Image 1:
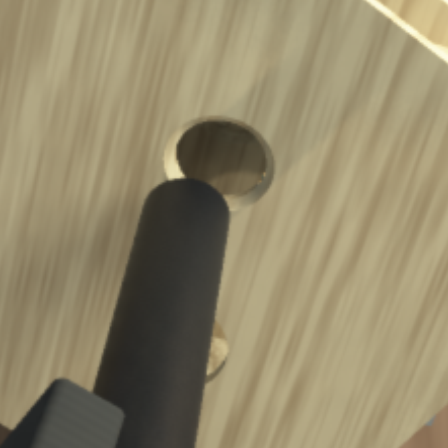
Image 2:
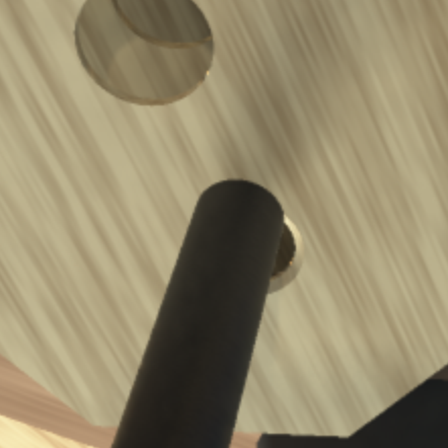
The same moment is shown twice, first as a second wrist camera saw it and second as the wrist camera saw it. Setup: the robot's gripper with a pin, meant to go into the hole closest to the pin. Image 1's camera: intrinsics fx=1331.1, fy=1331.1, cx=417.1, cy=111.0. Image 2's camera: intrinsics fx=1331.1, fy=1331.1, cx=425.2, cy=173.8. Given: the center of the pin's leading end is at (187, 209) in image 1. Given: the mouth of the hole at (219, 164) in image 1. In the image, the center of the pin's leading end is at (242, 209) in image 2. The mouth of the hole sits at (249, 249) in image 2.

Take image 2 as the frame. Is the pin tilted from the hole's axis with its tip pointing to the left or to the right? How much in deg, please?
0°

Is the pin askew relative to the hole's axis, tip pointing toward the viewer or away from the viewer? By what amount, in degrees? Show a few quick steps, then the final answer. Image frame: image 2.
Tip at (242, 209)
30 mm back along its center line: (202, 343)
If it were straight, that would be at (207, 329)
The difference has a component of 15.6 px away from the viewer
At about 6.47 px/mm, that's 15.6 / 6.47 = 2.4 mm
Its tail end leans asin(2.4 / 30) = 5° that way, so its tip points toward the viewer
Answer: 5° toward

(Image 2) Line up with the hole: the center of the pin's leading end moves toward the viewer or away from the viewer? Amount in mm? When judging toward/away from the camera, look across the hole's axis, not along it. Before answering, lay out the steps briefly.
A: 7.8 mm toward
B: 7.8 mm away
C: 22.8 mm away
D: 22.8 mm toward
Image 2: tip at (242, 209), hole at (249, 249)
Image 1: tip at (187, 209), hole at (219, 164)
Let g be the gap along the axis, d the offset away from image 2's camera, and s the offset to the right in image 2
s ≈ -2.5 mm
In image 2 it looks -5.4 mm out along the axis: 0.54 g + 0.84 d + 0.01 s = -5.4
In image 1 it looks 7.7 mm out along the axis: 0.53 g - 0.68 d - 0.5 s = 7.7
Solving: g = 2.2 mm, d = -7.8 mm
Answer: B
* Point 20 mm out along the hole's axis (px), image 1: (196, 240)
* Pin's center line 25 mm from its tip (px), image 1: (167, 305)
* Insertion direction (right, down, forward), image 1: [0.02, -0.48, 0.88]
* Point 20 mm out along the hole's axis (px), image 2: (228, 327)
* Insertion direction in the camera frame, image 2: [0.02, -0.48, 0.88]
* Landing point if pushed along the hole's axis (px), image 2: (244, 202)
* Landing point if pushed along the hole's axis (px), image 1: (190, 201)
